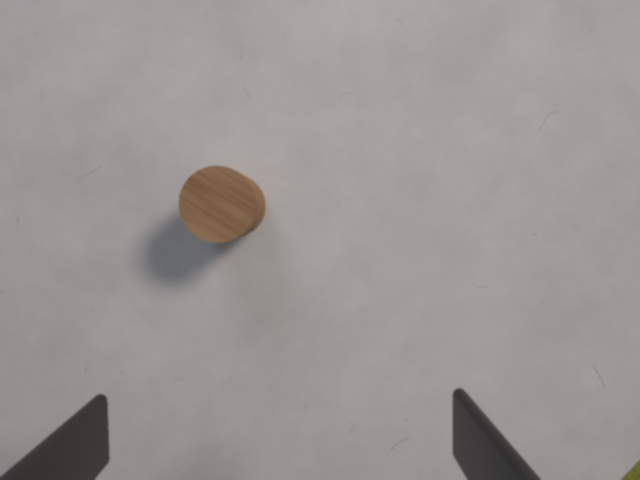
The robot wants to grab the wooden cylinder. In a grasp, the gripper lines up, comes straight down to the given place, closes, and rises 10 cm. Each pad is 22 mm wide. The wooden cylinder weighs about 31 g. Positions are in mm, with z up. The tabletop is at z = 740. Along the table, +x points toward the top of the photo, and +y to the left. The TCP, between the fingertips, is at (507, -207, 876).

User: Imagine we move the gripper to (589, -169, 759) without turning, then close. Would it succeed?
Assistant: Yes
